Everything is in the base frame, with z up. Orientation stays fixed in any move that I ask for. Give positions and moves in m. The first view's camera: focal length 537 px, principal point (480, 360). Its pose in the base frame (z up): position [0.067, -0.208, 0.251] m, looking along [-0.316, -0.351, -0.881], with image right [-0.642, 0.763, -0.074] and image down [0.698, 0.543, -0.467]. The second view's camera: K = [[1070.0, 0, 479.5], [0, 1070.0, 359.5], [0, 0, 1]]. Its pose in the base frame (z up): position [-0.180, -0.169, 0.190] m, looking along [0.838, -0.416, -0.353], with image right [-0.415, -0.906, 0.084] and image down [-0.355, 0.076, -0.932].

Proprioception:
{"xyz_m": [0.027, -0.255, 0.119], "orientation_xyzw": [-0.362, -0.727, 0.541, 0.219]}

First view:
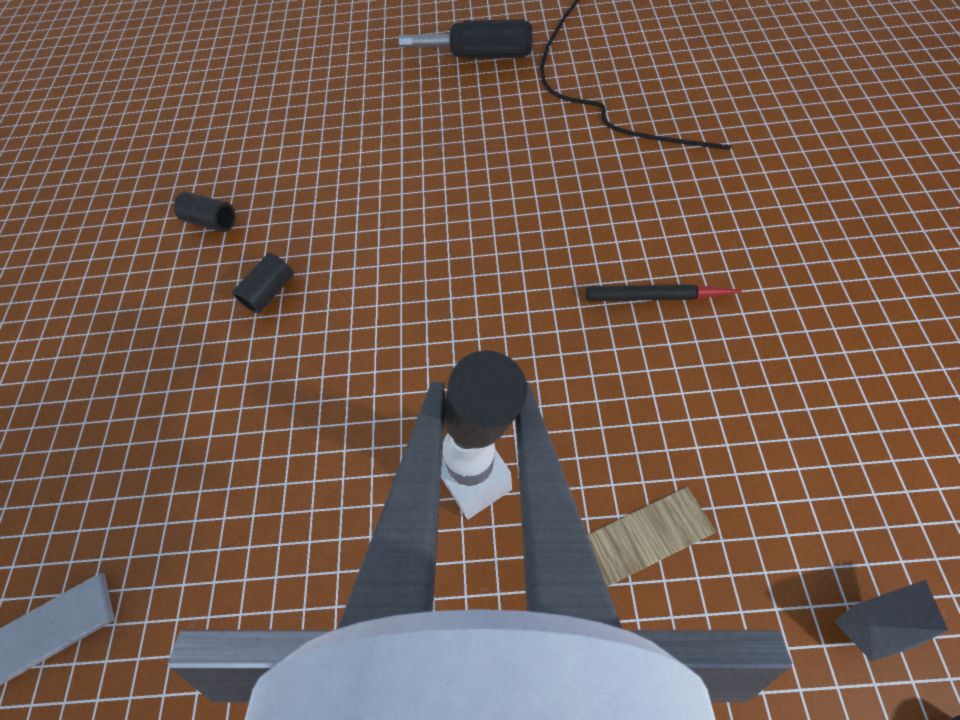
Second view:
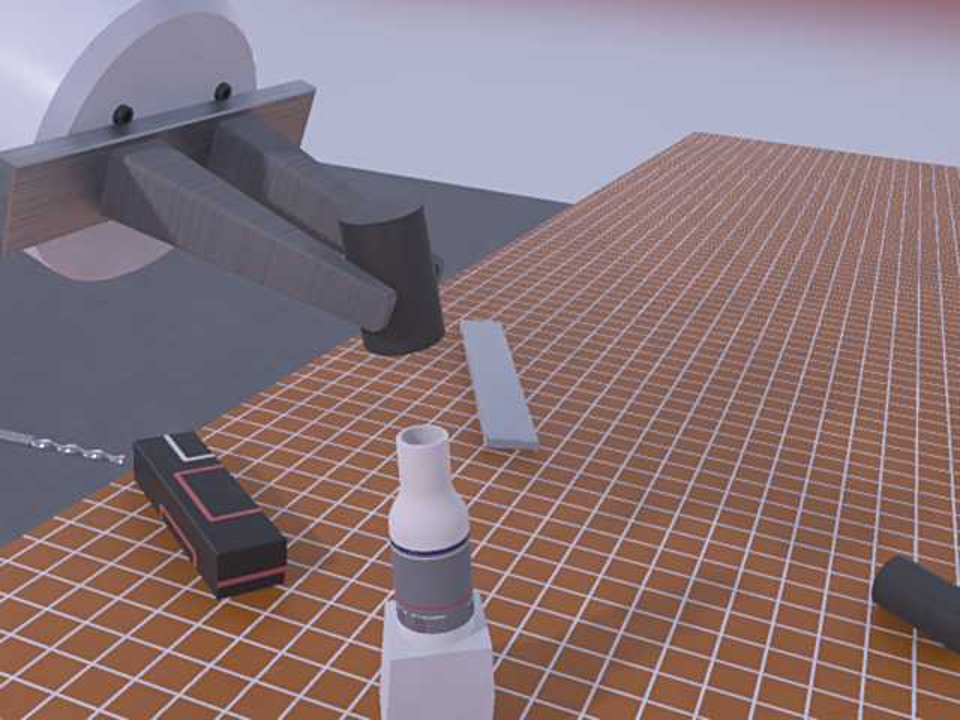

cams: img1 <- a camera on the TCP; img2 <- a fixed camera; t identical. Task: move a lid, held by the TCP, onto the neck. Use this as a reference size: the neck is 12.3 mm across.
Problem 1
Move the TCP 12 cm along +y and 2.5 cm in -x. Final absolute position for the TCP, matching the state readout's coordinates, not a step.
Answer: [0.002, -0.135, 0.119]
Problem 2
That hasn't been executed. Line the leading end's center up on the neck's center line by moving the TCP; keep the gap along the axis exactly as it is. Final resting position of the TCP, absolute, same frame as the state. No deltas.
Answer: [0.028, -0.258, 0.119]
